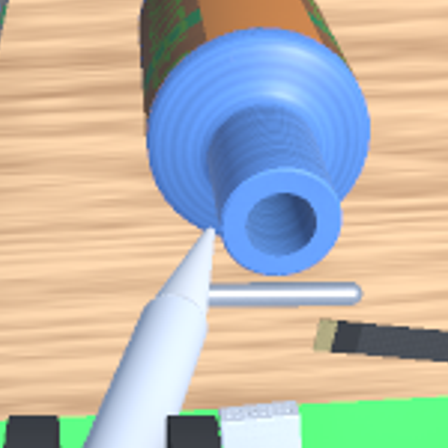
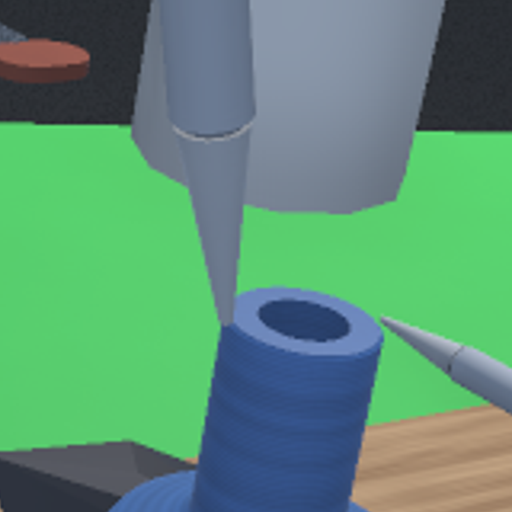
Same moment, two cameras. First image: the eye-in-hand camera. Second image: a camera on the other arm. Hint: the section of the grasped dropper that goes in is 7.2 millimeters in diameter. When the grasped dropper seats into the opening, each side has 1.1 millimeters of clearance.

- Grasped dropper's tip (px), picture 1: (209, 232)
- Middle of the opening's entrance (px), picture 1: (281, 225)
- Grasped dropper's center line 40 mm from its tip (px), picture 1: (139, 412)
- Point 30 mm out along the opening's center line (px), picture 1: (315, 347)
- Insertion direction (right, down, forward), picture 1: [0.00, -0.54, 0.84]
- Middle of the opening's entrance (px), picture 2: (304, 320)
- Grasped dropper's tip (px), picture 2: (226, 321)
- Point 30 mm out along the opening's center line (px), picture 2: (358, 34)
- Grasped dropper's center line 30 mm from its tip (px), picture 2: (207, 42)
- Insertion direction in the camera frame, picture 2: [-0.15, 0.91, 0.39]
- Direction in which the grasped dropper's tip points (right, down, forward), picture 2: [0.07, 0.85, 0.53]
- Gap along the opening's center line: 1 mm
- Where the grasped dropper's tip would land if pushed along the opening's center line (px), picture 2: (224, 330)
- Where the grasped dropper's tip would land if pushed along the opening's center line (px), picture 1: (209, 228)

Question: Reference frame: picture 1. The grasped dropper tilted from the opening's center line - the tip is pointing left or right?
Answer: Right

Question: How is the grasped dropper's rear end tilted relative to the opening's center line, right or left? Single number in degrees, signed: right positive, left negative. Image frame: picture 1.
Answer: -15
